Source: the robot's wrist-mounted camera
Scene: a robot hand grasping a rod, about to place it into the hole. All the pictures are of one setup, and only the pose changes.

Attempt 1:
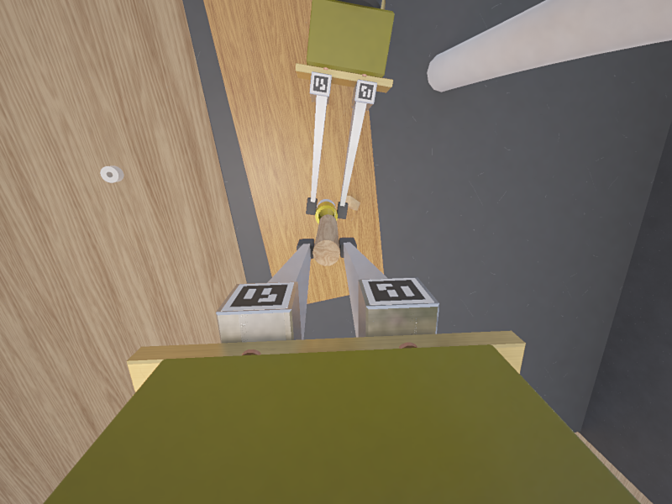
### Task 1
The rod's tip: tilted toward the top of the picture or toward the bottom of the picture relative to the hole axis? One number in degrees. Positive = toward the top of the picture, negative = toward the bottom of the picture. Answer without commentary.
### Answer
0
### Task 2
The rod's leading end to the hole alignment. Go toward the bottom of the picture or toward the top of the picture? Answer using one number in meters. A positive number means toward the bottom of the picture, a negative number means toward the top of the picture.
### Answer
-0.001
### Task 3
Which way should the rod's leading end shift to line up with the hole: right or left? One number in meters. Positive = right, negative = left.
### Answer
-0.001

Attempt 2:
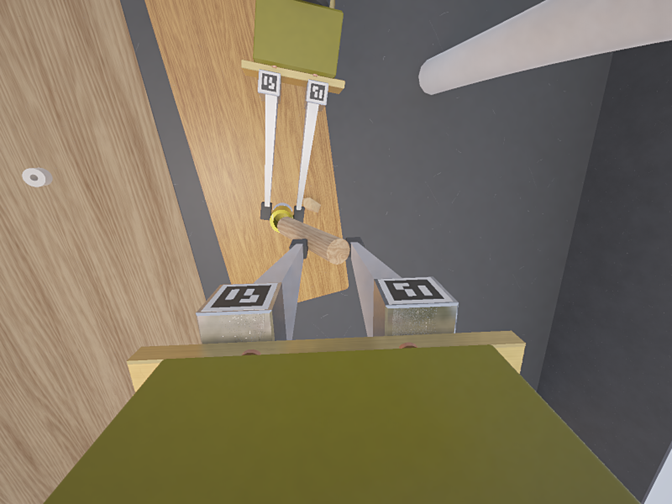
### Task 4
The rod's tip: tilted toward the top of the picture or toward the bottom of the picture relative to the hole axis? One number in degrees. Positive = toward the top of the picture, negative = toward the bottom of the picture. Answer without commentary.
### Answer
0
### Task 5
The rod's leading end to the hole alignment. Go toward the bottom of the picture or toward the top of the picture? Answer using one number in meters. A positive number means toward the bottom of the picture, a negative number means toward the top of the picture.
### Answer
+0.001
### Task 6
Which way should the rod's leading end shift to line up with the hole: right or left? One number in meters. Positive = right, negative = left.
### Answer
-0.004

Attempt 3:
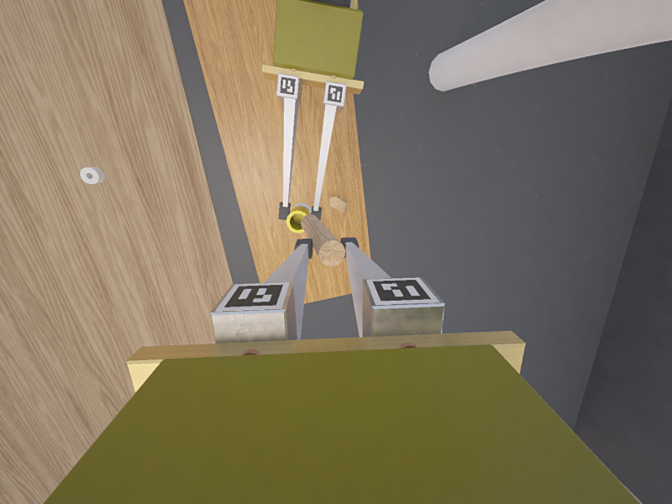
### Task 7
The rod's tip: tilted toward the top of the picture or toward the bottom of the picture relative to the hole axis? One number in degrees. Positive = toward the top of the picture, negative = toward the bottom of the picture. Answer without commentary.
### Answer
0
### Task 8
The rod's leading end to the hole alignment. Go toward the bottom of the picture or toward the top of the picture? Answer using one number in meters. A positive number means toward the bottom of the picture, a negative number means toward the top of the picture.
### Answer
+0.003
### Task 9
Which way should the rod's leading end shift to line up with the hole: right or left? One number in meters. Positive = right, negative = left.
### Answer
-0.012

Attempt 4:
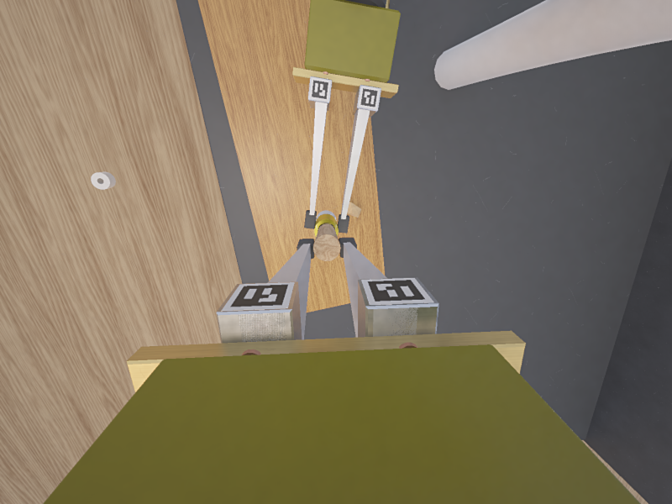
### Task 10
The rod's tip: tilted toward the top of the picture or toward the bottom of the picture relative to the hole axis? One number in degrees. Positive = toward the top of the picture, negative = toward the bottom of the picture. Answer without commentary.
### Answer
-7
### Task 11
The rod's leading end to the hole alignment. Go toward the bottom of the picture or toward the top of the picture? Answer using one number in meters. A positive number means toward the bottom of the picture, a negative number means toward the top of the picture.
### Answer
0.000
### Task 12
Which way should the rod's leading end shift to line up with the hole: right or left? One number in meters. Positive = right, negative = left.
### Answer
0.000

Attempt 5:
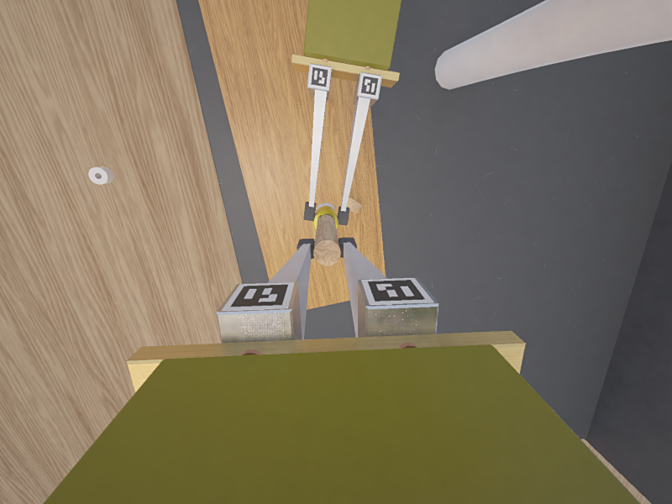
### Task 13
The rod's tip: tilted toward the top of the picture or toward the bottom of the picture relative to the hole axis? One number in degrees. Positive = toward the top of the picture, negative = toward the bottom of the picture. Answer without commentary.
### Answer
0
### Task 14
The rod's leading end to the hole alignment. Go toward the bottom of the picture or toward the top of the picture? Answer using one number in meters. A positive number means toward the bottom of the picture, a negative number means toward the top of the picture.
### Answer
0.000
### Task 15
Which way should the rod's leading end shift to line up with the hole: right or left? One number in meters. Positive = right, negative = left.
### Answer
0.000
